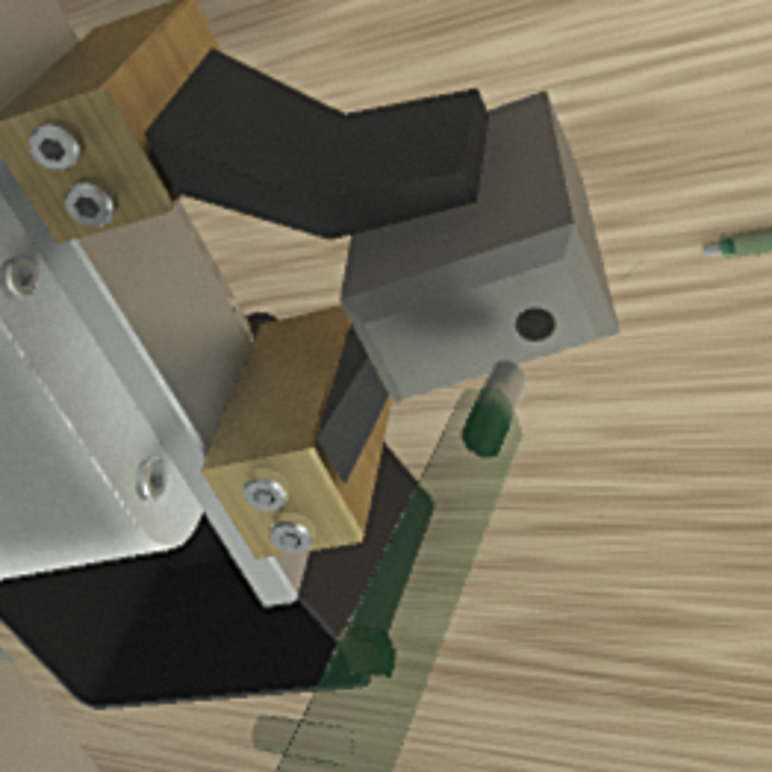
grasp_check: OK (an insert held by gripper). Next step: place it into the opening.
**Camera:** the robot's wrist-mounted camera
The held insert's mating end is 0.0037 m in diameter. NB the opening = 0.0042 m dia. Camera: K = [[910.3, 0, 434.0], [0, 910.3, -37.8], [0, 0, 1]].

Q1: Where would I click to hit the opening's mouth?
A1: (535, 325)
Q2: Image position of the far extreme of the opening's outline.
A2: (536, 341)
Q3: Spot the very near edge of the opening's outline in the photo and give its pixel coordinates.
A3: (533, 308)
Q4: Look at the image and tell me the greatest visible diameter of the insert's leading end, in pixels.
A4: 40
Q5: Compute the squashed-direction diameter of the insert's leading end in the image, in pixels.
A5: 28
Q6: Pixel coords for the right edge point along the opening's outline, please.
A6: (555, 323)
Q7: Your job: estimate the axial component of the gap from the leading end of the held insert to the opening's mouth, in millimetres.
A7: 7
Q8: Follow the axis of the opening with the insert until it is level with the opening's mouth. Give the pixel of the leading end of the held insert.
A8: (505, 324)
